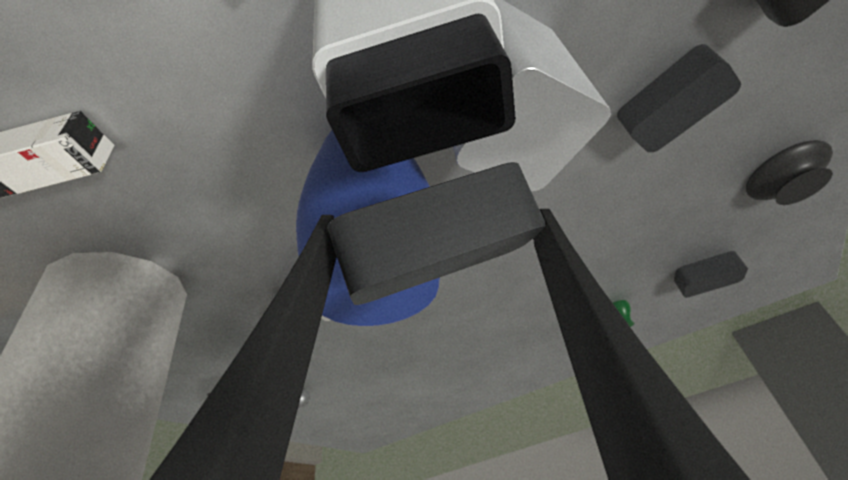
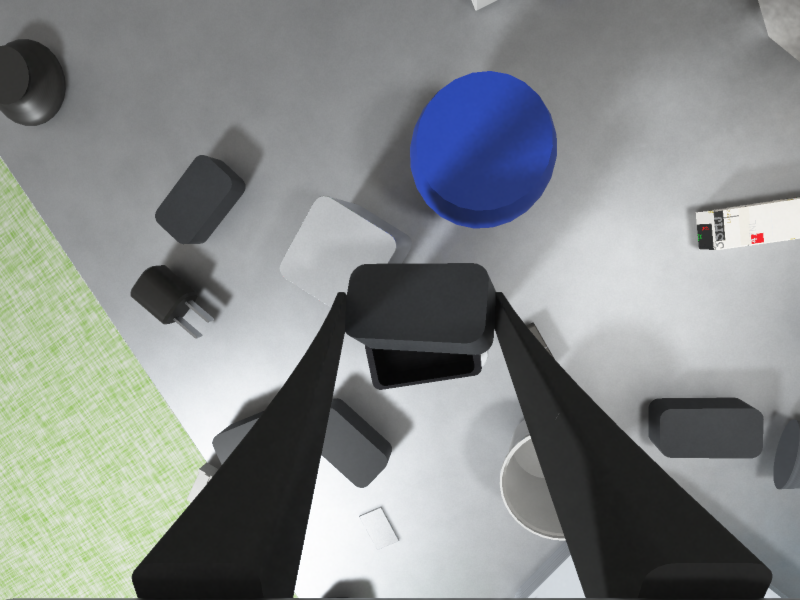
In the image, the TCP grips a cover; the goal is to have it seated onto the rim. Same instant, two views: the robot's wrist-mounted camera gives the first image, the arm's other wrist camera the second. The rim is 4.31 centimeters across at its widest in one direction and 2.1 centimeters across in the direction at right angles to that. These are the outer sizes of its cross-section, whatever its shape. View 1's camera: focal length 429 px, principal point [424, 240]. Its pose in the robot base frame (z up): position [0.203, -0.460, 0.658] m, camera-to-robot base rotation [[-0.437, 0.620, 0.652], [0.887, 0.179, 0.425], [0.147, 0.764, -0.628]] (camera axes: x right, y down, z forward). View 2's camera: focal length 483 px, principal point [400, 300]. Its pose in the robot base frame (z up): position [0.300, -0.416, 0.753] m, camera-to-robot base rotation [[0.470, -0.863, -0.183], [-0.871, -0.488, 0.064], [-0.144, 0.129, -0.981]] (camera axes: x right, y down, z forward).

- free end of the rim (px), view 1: [424, 119]
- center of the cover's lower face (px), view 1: [423, 206]
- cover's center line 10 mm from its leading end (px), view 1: [437, 242]
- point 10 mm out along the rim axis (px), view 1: [431, 145]
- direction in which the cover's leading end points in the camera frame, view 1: [-0.35, -0.91, 0.21]
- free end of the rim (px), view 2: [422, 356]
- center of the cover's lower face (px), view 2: [427, 315]
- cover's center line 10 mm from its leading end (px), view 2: [418, 307]
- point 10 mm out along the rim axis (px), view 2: [419, 363]
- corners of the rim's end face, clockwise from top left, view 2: [363, 339], [473, 320], [483, 374], [374, 391]
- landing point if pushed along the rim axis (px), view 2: [429, 310]
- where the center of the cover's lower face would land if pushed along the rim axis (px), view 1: [417, 176]
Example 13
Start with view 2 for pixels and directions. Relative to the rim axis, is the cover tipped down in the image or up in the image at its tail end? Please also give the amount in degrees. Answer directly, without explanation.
25 deg up
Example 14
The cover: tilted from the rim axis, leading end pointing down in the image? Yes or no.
yes
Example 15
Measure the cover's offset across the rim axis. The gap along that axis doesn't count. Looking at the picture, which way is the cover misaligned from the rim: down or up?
Up
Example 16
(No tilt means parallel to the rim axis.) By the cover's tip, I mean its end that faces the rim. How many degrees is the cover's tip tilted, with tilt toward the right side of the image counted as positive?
12°
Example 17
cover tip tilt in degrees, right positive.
12
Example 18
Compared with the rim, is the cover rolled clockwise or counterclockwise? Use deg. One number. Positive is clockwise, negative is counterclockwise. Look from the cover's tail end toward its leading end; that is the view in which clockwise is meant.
+13
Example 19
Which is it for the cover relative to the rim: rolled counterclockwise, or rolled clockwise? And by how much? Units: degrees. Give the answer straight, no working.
13 deg clockwise
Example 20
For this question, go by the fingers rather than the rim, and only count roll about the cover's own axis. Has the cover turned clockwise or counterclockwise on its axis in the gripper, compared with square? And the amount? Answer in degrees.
8 deg clockwise
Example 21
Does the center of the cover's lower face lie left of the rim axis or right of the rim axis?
right
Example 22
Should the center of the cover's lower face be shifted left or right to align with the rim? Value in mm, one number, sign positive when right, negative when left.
-2.7
